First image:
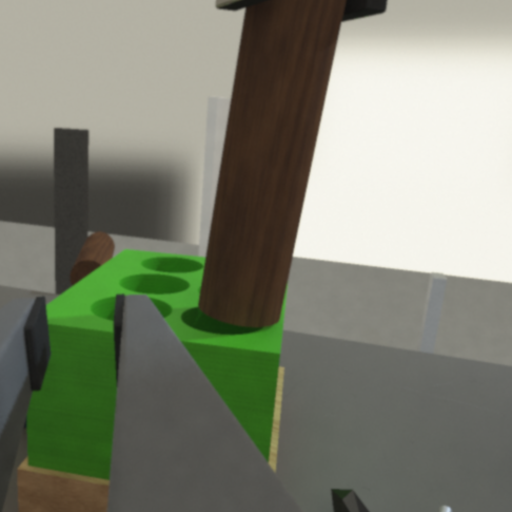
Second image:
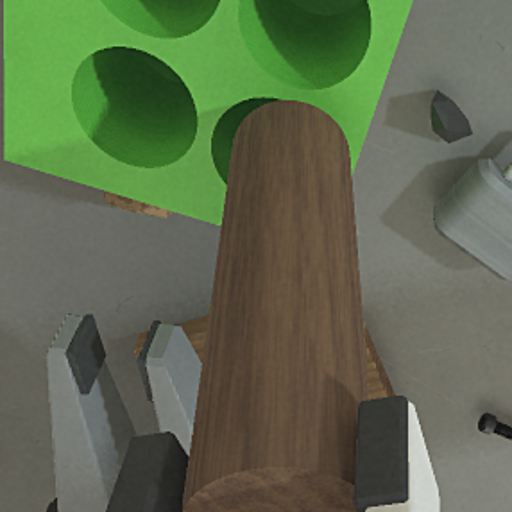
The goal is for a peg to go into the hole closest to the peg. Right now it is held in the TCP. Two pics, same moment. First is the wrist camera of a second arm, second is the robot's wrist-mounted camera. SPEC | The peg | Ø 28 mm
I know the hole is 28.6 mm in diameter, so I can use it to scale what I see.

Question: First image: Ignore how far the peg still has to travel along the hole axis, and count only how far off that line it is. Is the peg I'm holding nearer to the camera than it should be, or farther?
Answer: It's farther than it should be.
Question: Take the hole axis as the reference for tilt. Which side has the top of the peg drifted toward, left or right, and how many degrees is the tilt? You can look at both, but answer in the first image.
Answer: Right, 5°
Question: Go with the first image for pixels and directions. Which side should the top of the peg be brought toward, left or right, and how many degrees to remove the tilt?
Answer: Left, 5°
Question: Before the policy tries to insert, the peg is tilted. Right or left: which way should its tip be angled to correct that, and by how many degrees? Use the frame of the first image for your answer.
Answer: Right, 5 degrees
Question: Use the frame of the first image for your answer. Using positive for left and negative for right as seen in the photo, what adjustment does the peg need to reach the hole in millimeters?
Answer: +5 mm
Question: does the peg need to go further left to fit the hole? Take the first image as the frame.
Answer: yes
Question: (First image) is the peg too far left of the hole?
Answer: no
